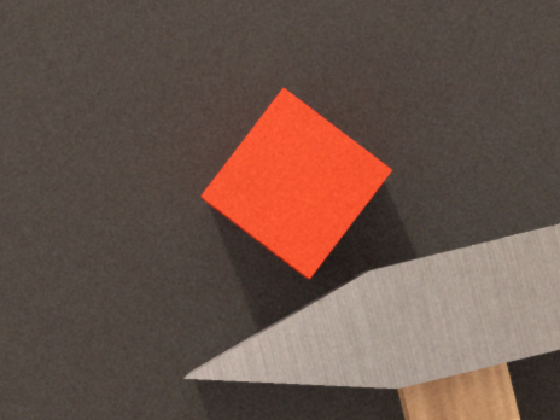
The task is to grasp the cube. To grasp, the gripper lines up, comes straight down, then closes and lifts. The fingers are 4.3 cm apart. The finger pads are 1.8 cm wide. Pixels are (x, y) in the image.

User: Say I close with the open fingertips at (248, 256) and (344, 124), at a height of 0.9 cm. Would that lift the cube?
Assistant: Yes
